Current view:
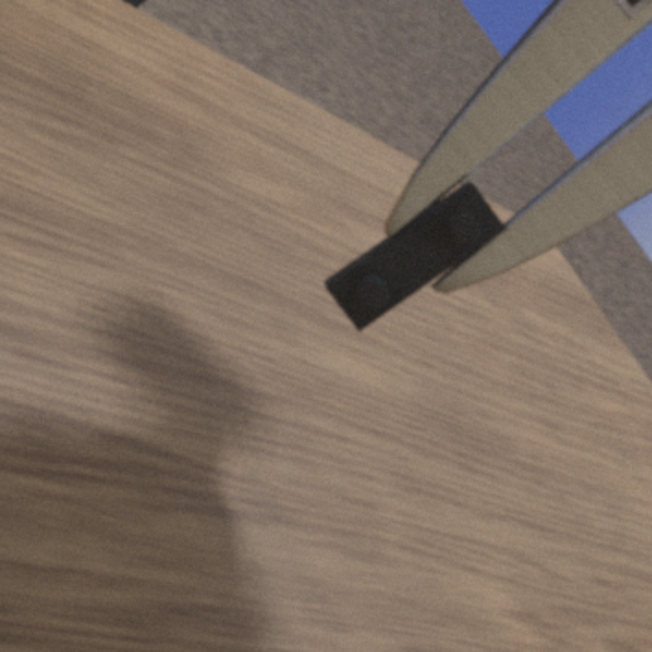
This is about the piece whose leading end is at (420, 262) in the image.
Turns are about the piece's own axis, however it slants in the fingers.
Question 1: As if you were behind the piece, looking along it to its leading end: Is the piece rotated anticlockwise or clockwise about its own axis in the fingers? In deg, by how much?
5° anticlockwise

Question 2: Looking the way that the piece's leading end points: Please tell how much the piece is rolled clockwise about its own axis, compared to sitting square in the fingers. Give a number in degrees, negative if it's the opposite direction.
-5
